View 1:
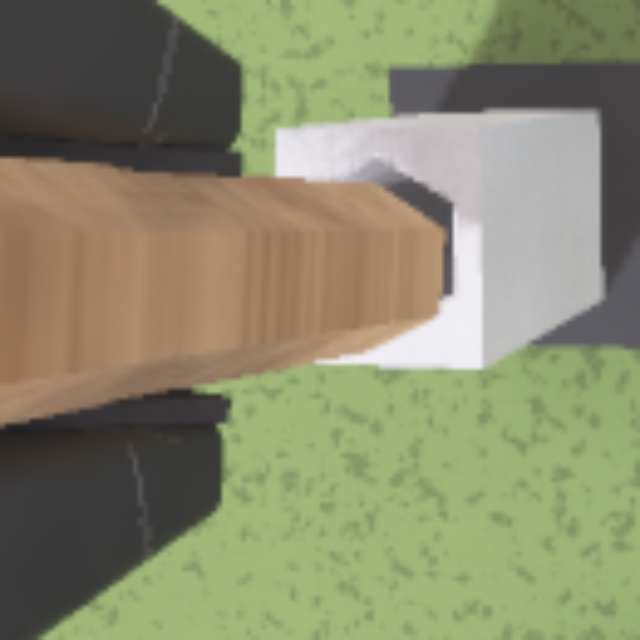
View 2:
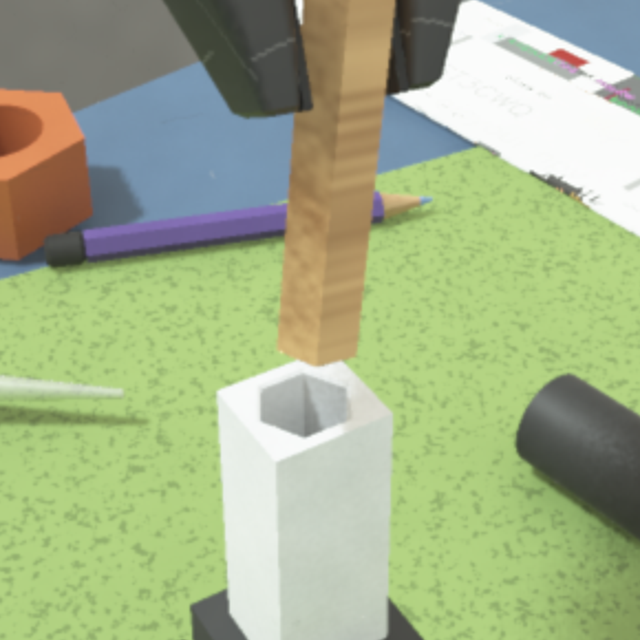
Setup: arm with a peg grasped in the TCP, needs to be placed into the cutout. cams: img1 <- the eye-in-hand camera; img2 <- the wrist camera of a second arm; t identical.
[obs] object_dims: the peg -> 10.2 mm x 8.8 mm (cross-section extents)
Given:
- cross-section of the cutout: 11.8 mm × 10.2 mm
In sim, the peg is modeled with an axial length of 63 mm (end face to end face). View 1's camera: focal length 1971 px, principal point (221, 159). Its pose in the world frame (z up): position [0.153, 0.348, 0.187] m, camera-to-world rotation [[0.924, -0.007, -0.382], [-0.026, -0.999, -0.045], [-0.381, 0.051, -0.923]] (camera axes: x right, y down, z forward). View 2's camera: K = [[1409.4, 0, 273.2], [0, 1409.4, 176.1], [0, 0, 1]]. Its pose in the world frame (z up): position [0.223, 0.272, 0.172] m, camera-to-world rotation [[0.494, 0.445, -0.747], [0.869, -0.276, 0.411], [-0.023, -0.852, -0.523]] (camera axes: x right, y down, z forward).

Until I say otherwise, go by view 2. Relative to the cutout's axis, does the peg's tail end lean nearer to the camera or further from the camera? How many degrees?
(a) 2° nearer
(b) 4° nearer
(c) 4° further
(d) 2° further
d

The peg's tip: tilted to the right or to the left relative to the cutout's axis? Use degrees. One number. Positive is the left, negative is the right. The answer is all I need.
5

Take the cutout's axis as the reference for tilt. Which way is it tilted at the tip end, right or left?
left

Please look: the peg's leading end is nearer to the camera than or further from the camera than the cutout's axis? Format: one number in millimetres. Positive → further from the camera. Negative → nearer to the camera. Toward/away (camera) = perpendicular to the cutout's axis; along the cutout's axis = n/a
-3.0
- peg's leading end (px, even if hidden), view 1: (375, 267)
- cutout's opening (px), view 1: (377, 247)
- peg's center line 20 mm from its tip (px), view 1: (259, 275)
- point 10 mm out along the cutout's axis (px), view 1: (327, 262)
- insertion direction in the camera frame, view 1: [0.38, -0.05, 0.92]
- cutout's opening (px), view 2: (303, 402)
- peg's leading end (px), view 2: (316, 344)
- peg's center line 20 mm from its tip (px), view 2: (330, 190)
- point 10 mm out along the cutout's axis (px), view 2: (302, 334)
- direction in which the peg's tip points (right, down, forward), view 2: [-0.06, 0.86, 0.50]
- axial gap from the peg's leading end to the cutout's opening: 11.0 mm
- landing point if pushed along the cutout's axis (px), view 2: (317, 419)
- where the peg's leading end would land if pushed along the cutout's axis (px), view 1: (426, 250)

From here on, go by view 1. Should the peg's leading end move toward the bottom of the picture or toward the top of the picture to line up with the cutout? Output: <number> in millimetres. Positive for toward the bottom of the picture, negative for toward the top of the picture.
-1.2

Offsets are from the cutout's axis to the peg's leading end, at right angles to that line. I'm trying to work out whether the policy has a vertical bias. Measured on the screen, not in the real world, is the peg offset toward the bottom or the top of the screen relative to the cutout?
Bottom
